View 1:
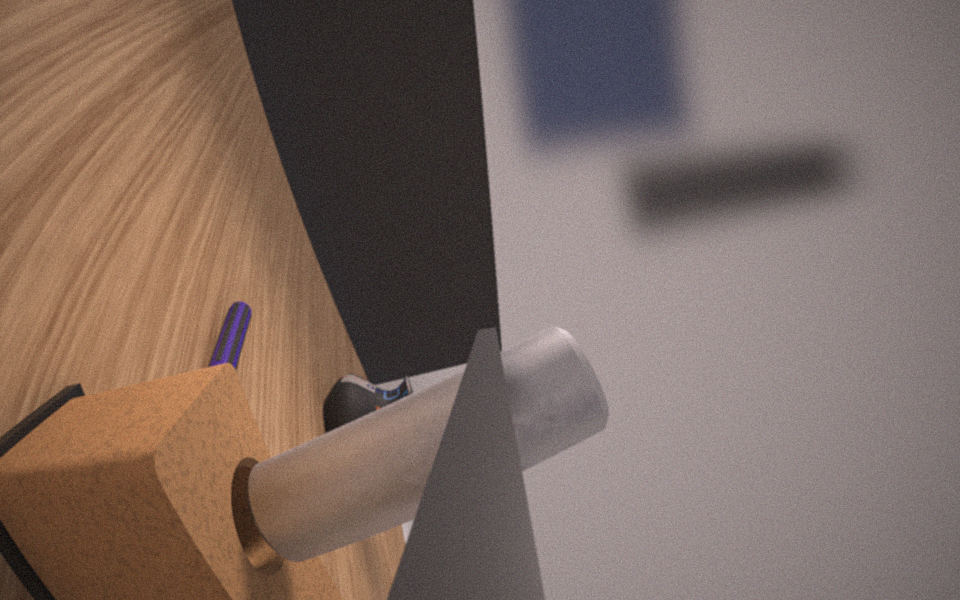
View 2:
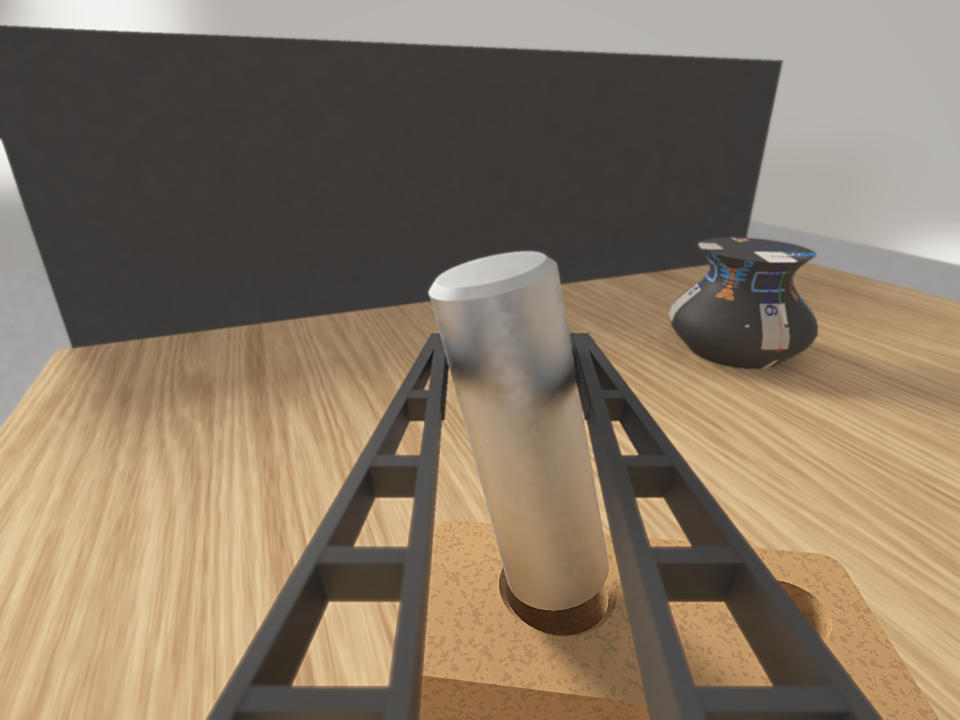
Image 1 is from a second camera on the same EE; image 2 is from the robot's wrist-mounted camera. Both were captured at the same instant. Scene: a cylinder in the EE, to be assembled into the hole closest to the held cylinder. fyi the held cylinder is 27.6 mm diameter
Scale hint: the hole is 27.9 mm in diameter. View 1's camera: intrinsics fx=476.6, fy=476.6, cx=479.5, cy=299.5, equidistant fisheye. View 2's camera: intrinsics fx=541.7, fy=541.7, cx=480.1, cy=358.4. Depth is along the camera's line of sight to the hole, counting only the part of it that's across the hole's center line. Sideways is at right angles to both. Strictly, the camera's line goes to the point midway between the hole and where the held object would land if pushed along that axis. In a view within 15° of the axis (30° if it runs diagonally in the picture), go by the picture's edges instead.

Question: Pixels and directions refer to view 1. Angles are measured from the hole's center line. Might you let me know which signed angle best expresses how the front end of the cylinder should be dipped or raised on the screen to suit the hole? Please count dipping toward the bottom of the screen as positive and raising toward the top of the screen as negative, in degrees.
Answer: -11°
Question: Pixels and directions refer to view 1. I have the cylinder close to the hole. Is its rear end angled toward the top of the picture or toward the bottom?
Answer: Top
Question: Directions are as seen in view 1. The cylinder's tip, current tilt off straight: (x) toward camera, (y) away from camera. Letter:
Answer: y
